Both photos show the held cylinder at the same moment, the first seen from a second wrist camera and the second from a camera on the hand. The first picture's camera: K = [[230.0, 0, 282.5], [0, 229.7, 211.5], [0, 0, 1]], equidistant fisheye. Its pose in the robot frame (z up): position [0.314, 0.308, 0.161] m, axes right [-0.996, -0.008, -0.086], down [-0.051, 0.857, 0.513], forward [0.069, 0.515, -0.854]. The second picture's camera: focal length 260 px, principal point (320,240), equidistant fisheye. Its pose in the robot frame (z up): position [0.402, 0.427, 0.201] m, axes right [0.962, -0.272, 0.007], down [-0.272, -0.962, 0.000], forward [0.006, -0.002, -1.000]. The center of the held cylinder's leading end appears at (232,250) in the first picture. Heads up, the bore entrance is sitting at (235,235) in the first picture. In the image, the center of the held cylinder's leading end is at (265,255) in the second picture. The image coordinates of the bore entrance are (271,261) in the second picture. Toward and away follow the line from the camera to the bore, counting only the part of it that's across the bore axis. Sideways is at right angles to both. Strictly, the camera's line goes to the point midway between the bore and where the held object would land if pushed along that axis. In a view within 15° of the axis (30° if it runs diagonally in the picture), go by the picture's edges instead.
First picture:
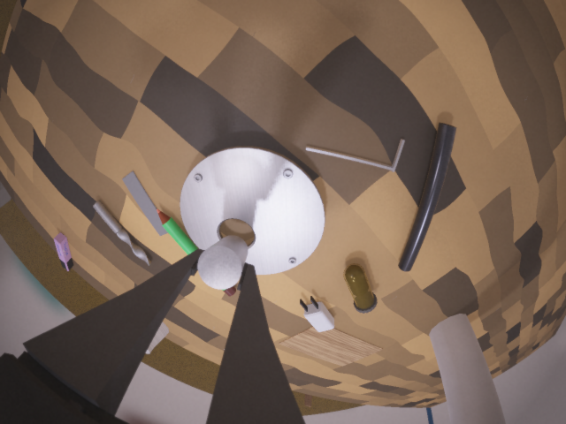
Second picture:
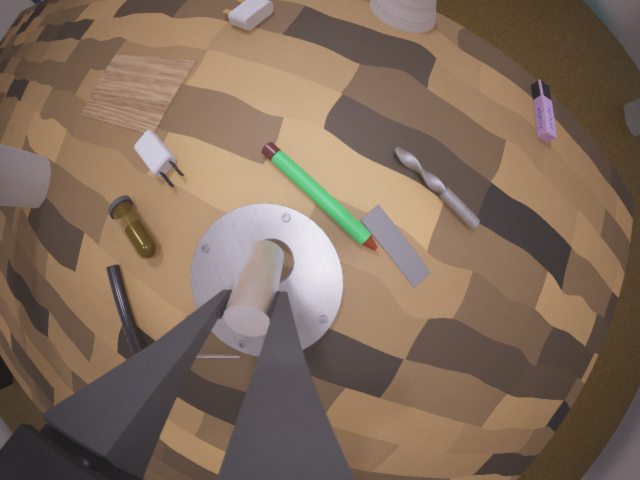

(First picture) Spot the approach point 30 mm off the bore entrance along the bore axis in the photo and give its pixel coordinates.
(225,259)

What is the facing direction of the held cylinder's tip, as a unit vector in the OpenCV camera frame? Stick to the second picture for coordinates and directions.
[0.01, -0.54, 0.84]

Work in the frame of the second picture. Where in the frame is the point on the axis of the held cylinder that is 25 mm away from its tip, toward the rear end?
(258,280)

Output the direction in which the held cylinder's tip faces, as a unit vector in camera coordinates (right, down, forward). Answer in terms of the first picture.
[-0.09, 0.00, 1.00]

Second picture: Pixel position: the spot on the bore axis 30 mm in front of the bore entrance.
(262,265)

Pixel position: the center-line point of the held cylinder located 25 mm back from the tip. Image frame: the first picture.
(227,256)

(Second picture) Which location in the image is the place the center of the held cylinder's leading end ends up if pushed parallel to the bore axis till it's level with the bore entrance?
(269,254)

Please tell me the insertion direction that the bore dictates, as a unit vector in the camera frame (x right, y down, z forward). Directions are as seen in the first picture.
[0.09, -0.51, 0.85]

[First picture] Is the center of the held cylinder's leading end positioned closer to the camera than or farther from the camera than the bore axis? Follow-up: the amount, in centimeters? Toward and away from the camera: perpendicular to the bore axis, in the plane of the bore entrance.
0.48 cm farther

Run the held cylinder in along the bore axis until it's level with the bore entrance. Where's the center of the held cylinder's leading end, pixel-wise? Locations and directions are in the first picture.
(236,240)

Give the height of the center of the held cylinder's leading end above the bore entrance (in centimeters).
1.35

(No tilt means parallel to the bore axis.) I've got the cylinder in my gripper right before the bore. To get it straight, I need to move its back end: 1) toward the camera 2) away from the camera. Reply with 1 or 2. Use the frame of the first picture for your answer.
2

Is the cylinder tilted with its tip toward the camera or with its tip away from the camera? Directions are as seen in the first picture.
It's tilted 32° with its tip away from the camera.
